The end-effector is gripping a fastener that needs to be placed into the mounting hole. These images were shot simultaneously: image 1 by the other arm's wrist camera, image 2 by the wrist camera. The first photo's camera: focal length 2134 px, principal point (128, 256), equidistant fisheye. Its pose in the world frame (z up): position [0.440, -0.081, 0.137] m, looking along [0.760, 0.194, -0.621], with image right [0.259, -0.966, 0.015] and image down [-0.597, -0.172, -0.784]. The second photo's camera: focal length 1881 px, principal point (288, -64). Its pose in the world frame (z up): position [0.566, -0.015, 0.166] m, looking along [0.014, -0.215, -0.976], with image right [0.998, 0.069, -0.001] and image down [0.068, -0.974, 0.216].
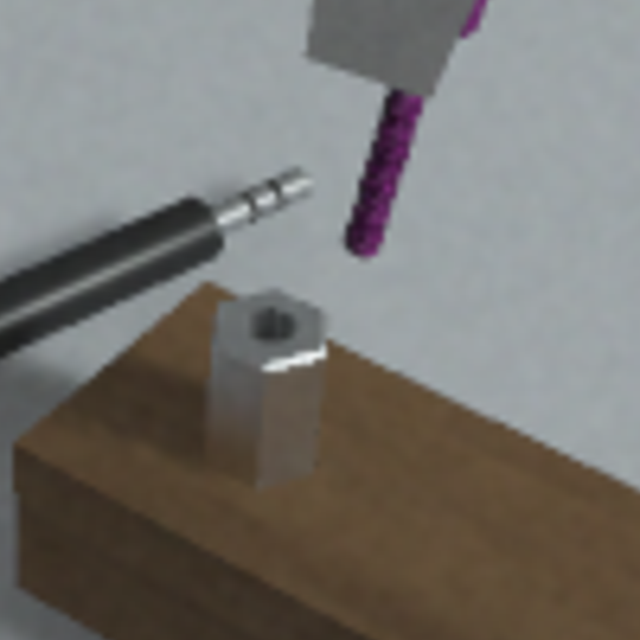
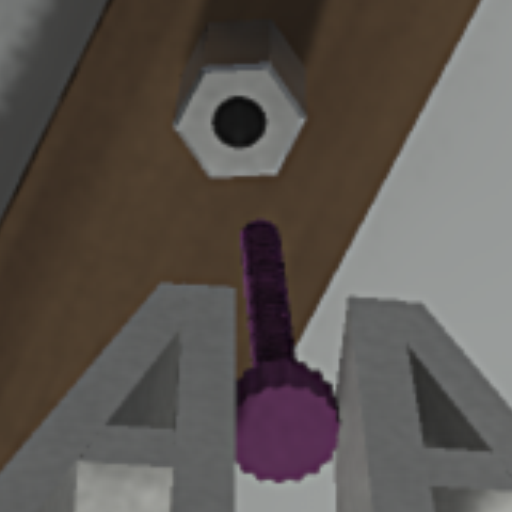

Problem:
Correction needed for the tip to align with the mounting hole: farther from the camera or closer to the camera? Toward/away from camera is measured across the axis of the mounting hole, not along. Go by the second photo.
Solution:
closer
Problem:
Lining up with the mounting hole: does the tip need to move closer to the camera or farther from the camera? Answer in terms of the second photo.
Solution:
closer
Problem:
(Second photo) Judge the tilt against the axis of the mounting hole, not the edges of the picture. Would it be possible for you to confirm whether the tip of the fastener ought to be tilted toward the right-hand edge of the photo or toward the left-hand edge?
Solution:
It ought to be tilted toward the right-hand edge.
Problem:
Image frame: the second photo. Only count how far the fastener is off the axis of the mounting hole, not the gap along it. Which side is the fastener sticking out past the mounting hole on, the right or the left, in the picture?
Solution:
right
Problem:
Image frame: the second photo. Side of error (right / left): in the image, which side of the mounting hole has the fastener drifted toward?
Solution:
Right
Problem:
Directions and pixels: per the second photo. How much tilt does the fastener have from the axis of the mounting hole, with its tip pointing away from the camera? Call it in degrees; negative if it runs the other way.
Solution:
-8.7
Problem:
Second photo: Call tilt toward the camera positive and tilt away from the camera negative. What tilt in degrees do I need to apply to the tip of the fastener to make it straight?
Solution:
-8.7°
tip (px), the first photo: (360, 247)
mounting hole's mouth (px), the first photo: (271, 325)
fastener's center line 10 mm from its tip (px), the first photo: (393, 139)
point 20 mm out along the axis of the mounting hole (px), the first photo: (286, 113)
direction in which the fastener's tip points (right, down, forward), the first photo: [-0.18, 0.80, 0.58]
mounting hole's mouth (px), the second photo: (239, 122)
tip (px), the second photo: (259, 235)
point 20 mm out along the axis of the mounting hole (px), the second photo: (231, 218)
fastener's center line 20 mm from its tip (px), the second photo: (278, 399)
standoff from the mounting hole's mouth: 7.5 mm
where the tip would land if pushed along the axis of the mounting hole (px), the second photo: (261, 199)
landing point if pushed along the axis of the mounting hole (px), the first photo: (352, 322)
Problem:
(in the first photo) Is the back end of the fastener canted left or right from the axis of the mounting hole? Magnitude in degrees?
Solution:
right, 9.3°
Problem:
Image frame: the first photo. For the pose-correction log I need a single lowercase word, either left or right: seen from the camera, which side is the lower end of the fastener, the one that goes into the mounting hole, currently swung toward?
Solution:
left
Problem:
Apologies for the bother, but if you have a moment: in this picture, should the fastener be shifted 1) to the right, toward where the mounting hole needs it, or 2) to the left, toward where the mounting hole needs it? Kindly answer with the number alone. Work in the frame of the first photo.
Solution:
2
